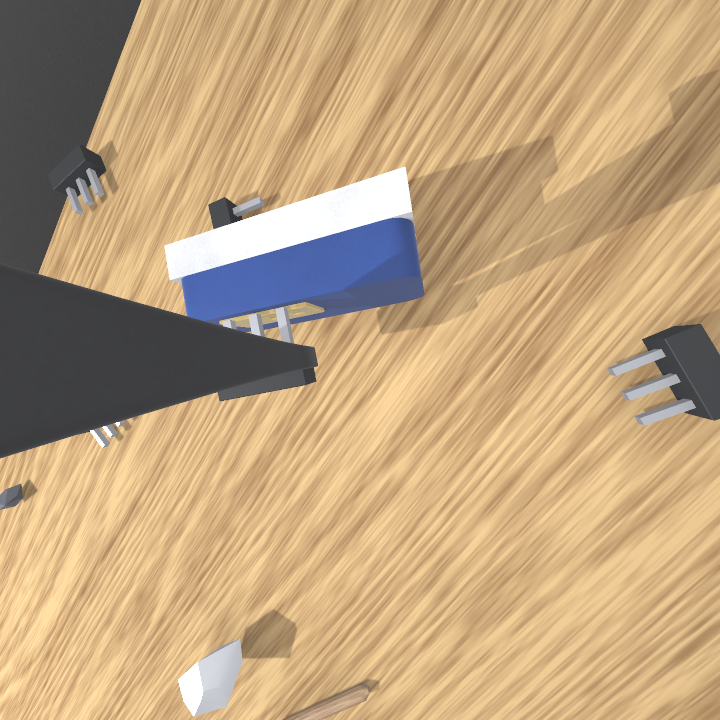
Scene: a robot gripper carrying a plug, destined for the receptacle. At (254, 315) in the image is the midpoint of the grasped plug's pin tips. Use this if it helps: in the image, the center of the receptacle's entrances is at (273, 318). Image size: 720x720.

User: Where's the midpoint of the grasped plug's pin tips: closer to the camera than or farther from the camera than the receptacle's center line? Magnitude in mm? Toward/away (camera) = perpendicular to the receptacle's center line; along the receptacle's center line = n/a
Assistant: Unclear from this view: probably between 23.0 mm closer and 11.0 mm closer. I'd look again from closer, or from another side.
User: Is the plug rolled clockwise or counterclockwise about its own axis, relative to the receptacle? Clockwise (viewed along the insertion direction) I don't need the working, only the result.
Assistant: clockwise
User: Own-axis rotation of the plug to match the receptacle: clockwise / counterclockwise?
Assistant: counterclockwise
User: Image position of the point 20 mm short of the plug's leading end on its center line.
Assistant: (263, 362)
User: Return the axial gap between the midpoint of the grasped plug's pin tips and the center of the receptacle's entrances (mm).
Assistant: 0.8
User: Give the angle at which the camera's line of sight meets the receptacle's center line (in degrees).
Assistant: 80
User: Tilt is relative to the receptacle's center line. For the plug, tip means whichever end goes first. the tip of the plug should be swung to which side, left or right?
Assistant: right
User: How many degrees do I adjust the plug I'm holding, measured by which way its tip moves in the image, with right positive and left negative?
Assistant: 2°
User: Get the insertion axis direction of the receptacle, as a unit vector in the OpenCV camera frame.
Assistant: [-0.15, -0.99, -0.01]
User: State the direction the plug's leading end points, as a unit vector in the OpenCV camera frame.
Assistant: [-0.19, -0.98, 0.01]
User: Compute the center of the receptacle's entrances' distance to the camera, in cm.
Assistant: 13.8 cm
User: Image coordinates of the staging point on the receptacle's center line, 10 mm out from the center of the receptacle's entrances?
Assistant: (277, 338)
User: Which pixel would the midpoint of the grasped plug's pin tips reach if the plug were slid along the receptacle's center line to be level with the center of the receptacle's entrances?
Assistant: (254, 313)
